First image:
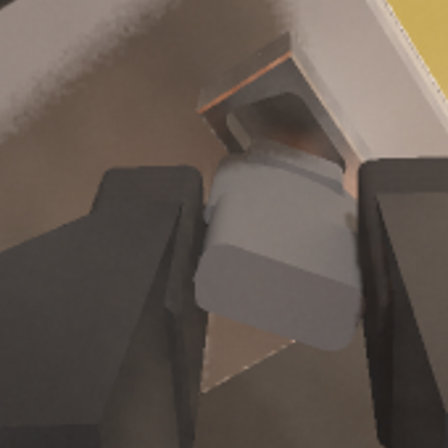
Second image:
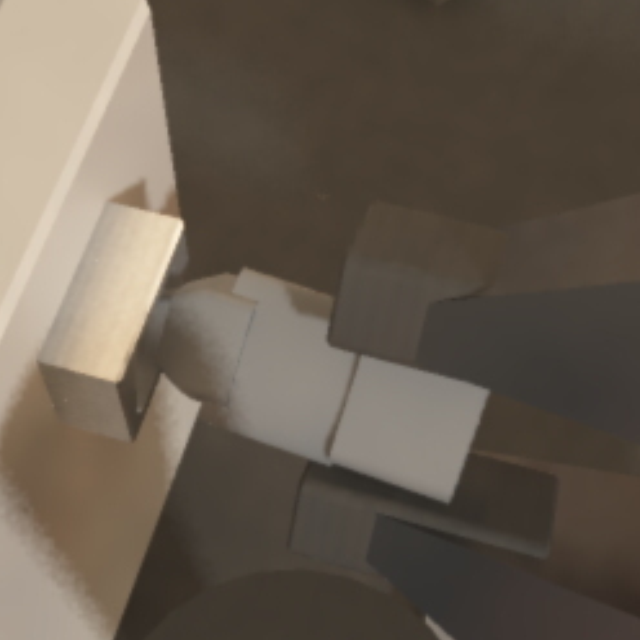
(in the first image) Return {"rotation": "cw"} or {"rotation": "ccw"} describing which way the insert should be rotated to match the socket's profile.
{"rotation": "cw"}
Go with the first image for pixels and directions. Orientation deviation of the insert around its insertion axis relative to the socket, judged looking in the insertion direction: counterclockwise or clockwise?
counterclockwise
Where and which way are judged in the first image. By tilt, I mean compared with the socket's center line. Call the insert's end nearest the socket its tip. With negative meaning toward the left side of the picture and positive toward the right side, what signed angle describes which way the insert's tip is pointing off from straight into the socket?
+3°
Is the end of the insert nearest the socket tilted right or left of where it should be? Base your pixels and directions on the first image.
right
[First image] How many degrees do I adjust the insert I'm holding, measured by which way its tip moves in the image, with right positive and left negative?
-3°
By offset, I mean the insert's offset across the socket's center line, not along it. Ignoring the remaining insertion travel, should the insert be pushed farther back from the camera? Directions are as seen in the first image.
No.
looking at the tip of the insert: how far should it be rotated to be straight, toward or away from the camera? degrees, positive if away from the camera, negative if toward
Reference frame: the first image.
-4°
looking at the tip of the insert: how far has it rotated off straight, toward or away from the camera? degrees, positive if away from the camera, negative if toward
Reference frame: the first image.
+4°
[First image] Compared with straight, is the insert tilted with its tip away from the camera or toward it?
It's tilted with its tip away from the camera.
